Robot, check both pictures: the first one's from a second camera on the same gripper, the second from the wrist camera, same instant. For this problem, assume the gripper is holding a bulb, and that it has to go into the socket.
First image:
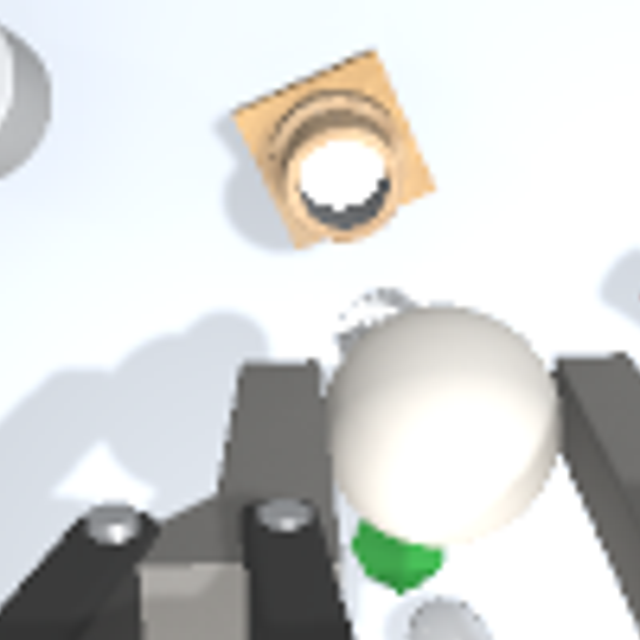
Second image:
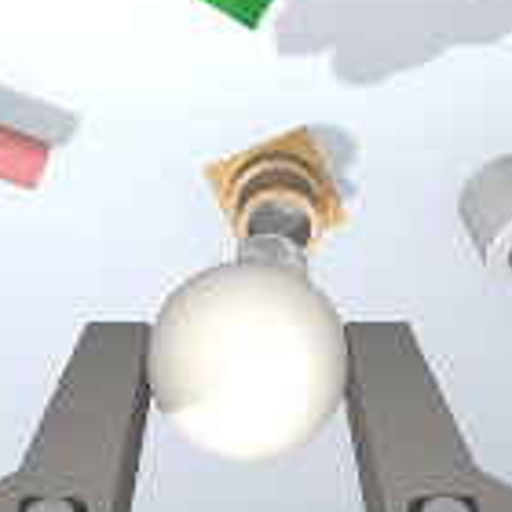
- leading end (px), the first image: (385, 334)
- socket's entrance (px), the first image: (344, 186)
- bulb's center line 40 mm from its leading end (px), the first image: (462, 459)
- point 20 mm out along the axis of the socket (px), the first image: (351, 219)
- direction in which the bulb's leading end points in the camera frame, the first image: [-0.13, -0.36, 0.93]
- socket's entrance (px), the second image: (279, 230)
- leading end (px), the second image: (270, 268)
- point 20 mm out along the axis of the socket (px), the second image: (282, 267)
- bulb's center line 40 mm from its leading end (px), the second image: (238, 397)
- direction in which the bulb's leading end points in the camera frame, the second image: [0.13, -0.41, 0.90]
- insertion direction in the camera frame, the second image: [0.00, -0.41, 0.91]
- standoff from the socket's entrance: 41.9 mm
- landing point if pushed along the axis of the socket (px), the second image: (265, 188)
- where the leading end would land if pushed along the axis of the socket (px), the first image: (363, 244)
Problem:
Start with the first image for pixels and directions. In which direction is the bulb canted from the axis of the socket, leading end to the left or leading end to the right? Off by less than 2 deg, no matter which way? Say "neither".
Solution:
left
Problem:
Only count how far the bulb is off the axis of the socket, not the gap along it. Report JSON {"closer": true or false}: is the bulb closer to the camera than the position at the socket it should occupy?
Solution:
{"closer": false}
